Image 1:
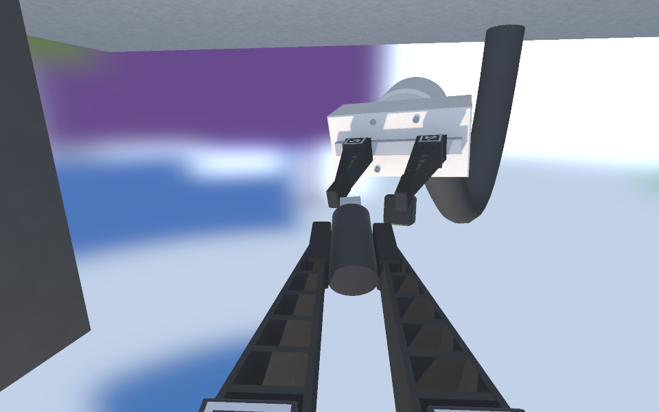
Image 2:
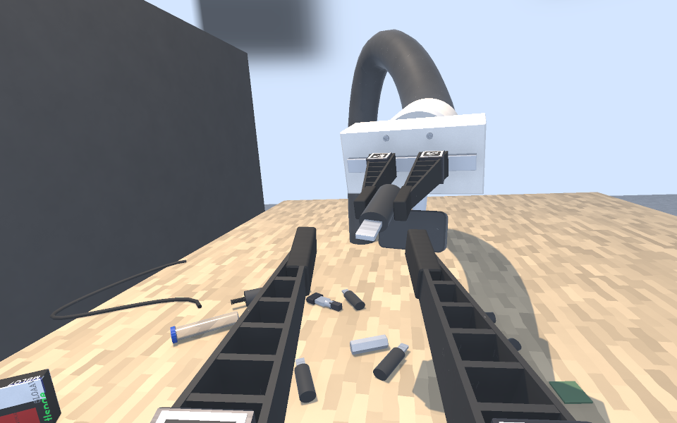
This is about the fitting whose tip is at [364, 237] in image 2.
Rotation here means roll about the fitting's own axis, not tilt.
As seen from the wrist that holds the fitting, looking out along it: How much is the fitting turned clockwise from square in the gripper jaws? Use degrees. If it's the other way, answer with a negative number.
-6

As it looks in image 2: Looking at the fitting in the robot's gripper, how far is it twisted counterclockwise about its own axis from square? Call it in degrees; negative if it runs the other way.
-6
